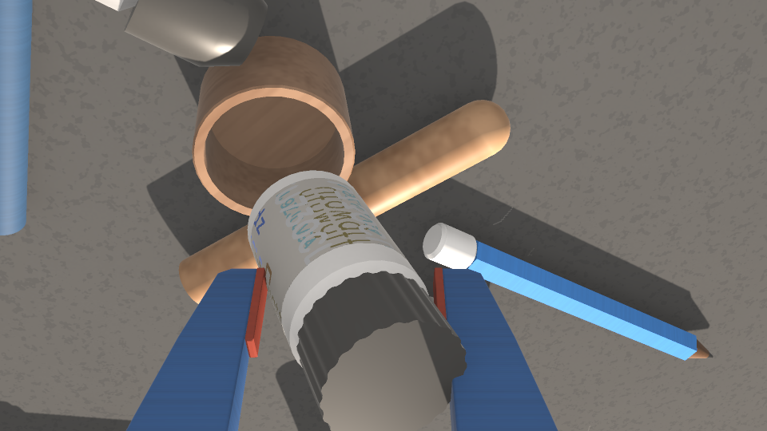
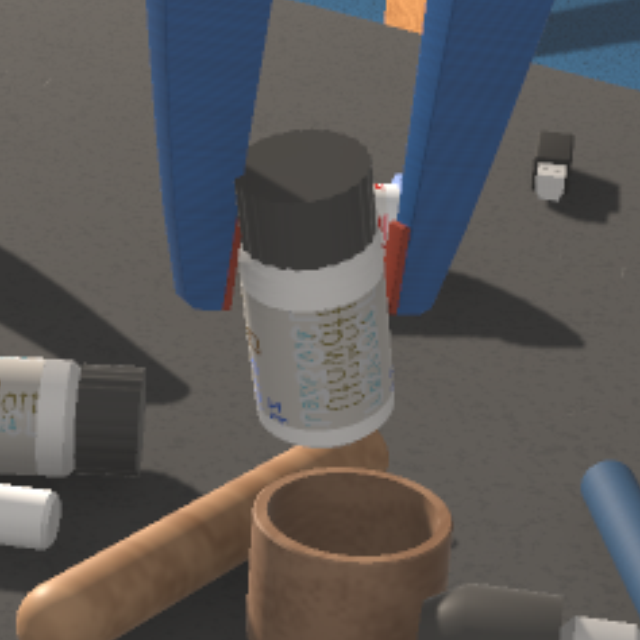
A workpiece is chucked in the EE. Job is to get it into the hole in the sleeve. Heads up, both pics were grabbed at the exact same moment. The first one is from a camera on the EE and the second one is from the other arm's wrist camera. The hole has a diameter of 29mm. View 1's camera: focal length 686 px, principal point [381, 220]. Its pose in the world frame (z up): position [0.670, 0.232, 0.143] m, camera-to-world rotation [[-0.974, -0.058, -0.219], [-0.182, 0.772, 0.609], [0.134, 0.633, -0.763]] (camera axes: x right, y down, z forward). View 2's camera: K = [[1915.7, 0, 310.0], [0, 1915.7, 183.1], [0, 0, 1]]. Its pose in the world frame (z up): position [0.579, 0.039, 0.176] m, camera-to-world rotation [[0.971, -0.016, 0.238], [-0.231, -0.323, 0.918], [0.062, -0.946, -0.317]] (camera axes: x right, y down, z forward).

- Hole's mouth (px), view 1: [275, 157]
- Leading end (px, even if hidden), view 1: [304, 219]
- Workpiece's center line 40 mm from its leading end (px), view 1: [376, 350]
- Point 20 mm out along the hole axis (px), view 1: [276, 218]
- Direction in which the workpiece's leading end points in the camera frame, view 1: [-0.35, -0.47, 0.81]
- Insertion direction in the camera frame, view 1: [-0.13, -0.63, 0.76]
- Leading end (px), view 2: [326, 411]
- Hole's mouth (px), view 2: [353, 512]
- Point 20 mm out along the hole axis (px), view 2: [361, 403]
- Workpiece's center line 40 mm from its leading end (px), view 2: [305, 207]
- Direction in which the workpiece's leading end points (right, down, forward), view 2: [0.08, 0.85, 0.53]
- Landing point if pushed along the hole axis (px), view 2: [319, 510]
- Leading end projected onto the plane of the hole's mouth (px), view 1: [300, 165]
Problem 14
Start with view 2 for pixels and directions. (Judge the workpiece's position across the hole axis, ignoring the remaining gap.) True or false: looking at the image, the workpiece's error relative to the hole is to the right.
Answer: False
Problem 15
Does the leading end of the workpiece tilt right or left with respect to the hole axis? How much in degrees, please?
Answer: Right, 8°
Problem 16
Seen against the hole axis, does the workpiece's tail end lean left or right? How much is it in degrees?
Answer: Left, 8°
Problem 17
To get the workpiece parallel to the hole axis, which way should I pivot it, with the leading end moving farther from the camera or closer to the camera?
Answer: Closer
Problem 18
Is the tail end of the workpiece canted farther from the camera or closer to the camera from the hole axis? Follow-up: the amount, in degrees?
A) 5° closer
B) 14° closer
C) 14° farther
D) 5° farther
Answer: B
